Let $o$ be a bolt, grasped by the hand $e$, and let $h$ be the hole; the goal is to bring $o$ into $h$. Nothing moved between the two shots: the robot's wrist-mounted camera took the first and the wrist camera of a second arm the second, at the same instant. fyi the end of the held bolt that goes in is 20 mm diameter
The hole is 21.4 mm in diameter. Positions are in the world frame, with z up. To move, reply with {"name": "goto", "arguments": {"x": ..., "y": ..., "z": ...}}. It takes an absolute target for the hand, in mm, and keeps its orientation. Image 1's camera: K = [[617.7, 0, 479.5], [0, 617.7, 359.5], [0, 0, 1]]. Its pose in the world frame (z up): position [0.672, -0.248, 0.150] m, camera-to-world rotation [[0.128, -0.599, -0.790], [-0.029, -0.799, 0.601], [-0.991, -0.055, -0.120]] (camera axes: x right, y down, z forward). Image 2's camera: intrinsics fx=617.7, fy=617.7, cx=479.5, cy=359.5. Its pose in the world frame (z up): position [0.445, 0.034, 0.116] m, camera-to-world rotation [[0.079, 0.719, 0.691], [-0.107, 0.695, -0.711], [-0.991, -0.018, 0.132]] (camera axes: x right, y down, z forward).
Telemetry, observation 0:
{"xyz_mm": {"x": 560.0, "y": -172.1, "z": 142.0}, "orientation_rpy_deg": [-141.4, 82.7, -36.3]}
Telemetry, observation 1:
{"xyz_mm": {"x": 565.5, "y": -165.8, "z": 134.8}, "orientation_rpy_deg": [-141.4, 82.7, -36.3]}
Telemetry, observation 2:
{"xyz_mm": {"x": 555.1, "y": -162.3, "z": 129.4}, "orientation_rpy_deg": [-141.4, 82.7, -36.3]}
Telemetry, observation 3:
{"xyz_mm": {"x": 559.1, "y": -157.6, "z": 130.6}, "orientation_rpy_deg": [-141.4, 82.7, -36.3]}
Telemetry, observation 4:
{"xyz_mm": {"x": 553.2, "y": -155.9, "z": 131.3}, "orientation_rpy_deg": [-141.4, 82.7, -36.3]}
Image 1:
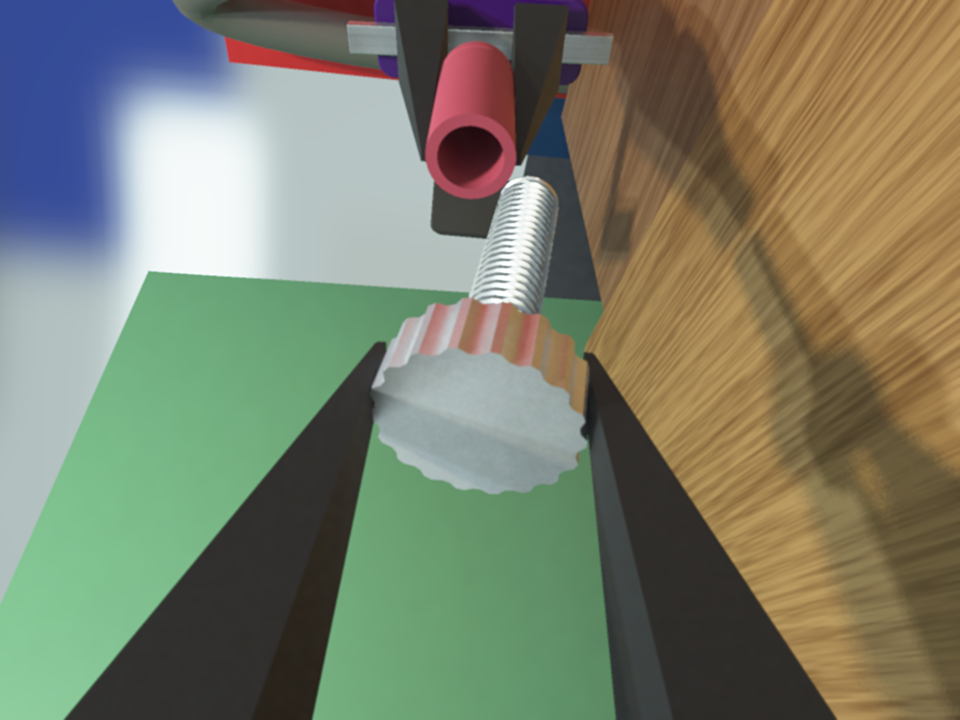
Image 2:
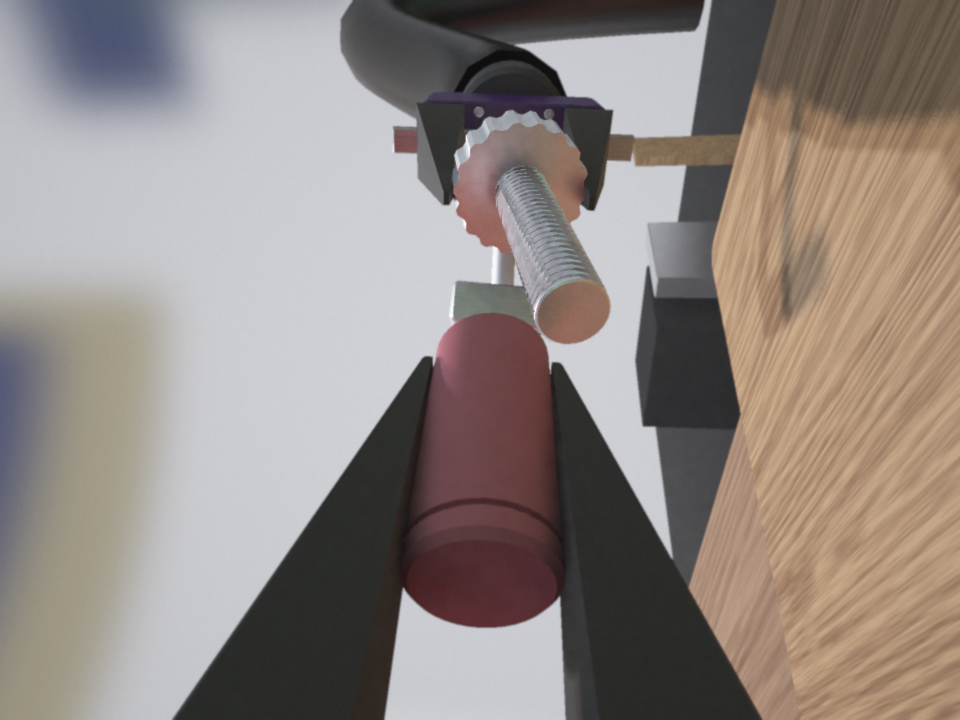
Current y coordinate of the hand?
-155.9
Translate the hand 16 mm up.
{"name": "goto", "arguments": {"x": 553.2, "y": -155.9, "z": 147.3}}
